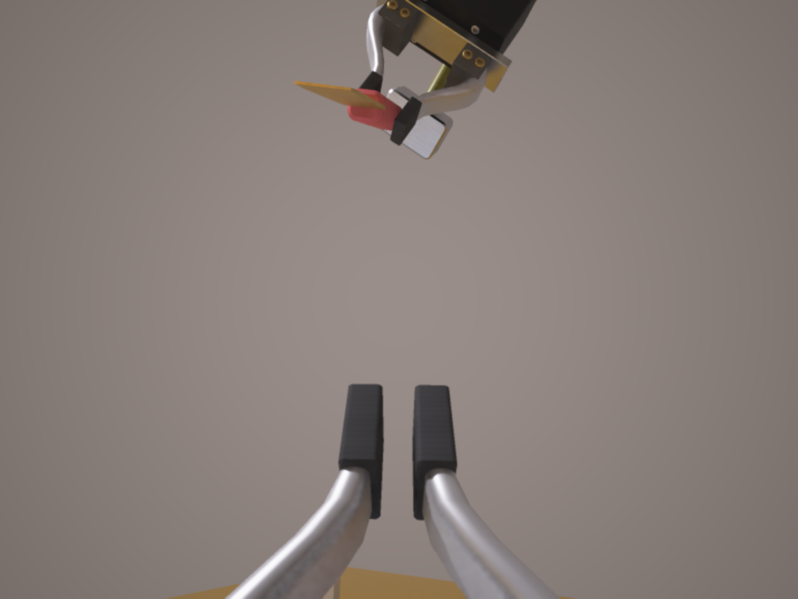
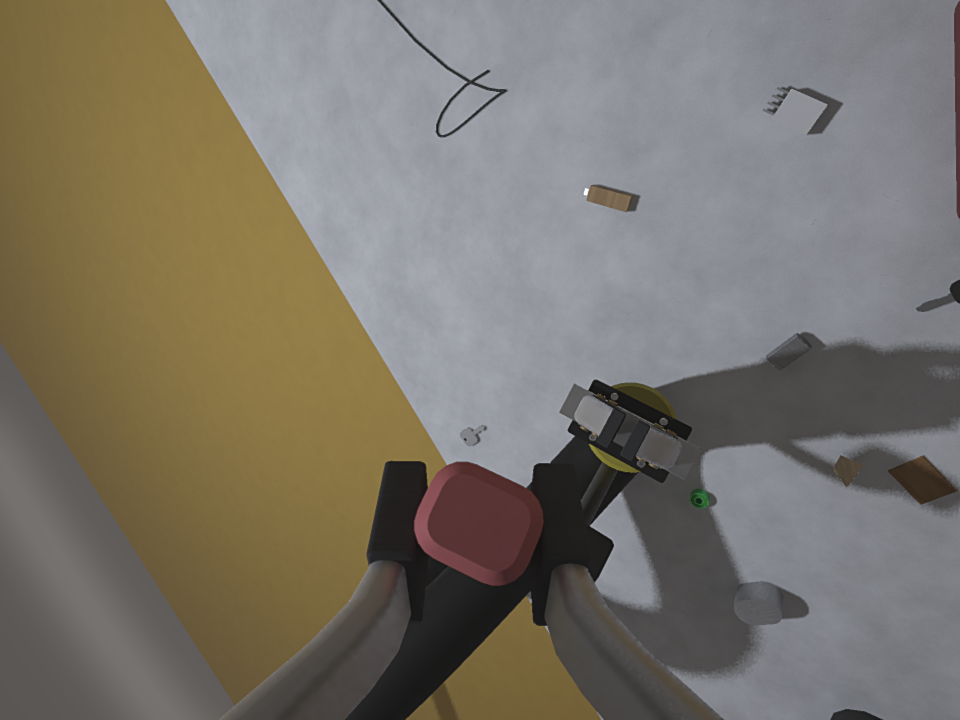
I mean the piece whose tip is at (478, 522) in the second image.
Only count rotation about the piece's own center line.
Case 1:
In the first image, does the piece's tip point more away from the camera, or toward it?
Toward

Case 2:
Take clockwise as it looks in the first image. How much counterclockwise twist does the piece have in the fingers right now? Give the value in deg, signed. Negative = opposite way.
+24

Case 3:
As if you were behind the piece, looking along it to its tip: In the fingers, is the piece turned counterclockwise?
No
